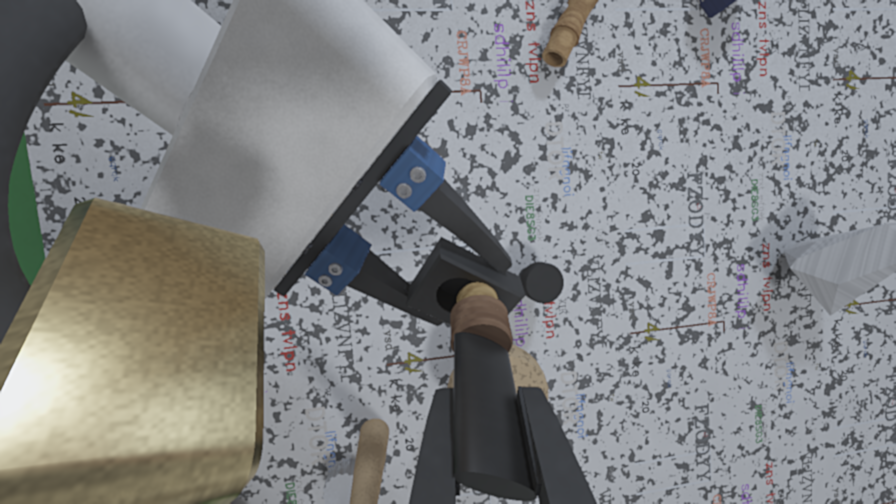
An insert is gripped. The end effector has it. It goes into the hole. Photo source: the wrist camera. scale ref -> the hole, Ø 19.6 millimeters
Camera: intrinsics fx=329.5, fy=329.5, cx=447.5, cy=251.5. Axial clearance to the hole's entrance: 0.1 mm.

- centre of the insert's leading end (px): (476, 296)
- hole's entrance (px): (458, 296)
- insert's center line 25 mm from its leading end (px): (481, 338)
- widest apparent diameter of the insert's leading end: 34 px
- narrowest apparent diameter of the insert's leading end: 26 px
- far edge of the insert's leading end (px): (477, 309)
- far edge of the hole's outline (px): (459, 313)
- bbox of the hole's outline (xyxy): [436, 278, 480, 313]
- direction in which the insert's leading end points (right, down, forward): [0.01, -0.51, 0.86]
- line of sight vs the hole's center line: 38 degrees
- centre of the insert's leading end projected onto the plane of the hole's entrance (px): (476, 296)
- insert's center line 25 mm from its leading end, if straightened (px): (481, 338)
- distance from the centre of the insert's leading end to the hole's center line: 8.0 mm
